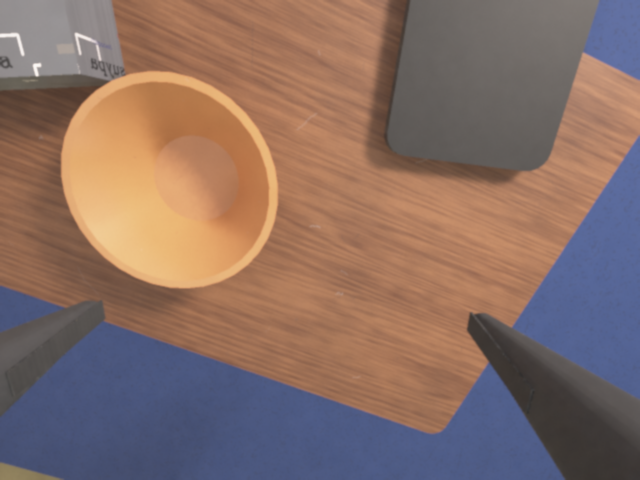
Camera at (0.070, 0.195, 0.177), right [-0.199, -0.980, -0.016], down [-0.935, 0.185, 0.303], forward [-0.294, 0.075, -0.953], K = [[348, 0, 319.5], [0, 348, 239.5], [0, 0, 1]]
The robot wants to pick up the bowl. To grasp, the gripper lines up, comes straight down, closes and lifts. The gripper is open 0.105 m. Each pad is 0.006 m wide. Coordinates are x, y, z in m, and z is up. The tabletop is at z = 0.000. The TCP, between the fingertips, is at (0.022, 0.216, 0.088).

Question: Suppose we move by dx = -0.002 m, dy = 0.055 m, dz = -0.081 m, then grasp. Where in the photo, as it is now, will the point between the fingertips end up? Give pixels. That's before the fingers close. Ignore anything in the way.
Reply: (201, 256)

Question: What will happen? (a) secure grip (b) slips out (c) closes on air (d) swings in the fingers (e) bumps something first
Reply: b
